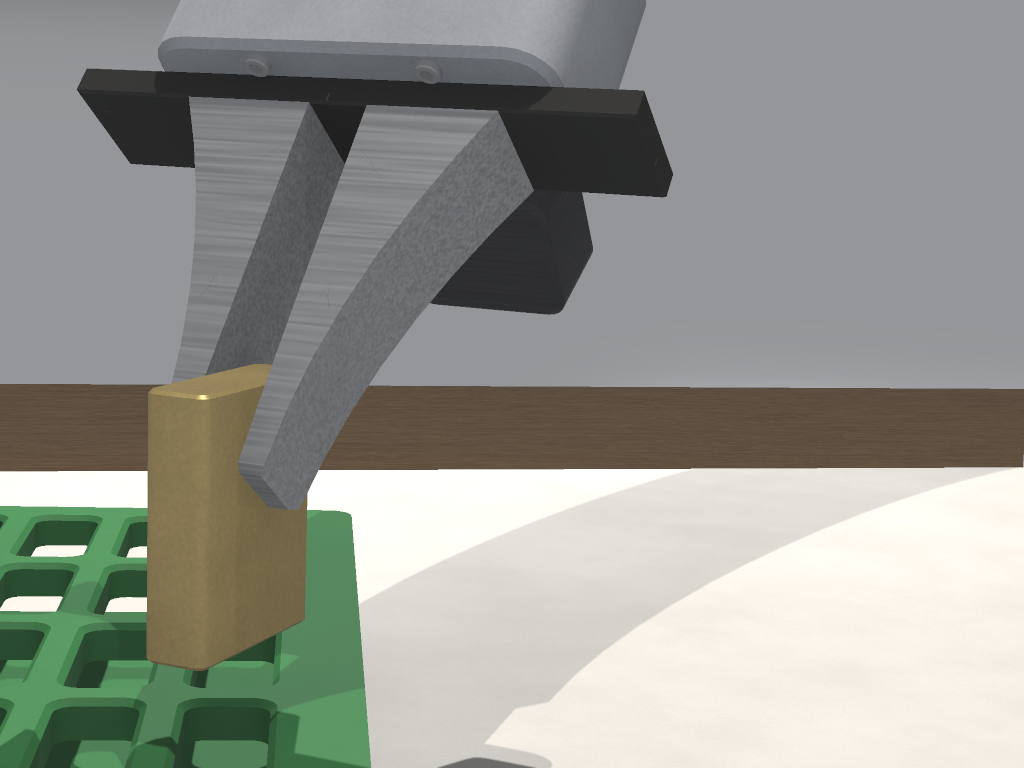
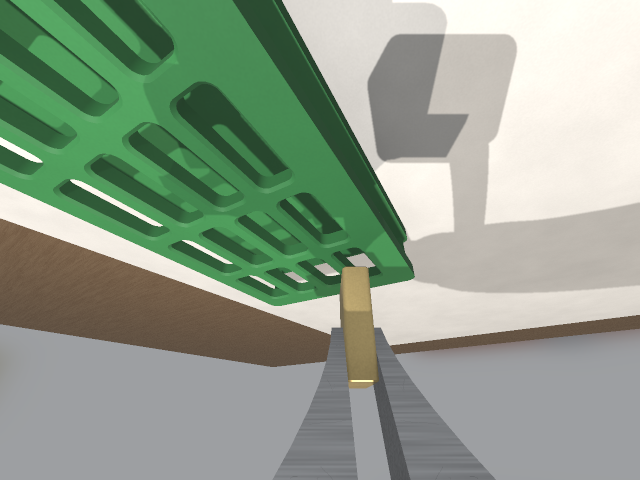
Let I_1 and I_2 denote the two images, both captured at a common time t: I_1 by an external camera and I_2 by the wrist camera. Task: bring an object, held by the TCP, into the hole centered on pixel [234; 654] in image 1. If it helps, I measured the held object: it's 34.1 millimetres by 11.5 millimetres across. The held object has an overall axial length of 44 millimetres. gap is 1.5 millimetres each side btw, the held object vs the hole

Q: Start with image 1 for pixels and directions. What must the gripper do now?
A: Roll the object 29° counterclockwise, as seen from its tail end. Move the object 34.1 mm to the far side. Then slide it straight in.

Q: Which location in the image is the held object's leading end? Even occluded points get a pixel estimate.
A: (228, 640)

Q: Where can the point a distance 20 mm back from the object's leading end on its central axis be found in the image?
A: (230, 524)

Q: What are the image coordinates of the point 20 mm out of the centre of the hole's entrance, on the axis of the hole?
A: (236, 549)

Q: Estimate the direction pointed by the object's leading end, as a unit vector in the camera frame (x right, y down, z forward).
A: [-0.04, 0.99, 0.16]

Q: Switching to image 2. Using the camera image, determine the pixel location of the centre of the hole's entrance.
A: (316, 224)

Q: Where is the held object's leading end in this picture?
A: (352, 281)

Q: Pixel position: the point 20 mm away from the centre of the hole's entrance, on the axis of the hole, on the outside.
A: (315, 266)

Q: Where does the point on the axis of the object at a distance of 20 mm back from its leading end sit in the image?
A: (354, 323)

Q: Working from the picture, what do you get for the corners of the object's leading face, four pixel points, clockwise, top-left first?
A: (343, 266), (367, 266), (359, 293), (340, 293)

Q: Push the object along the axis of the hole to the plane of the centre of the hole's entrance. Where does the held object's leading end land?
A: (351, 257)

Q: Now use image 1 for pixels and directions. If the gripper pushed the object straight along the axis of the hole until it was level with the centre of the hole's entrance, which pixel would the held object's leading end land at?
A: (227, 715)

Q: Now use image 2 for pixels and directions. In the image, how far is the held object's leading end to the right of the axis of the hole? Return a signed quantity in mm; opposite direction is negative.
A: +15.7

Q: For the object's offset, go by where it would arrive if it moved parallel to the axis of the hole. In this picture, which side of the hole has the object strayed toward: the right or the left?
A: It has strayed toward the right.
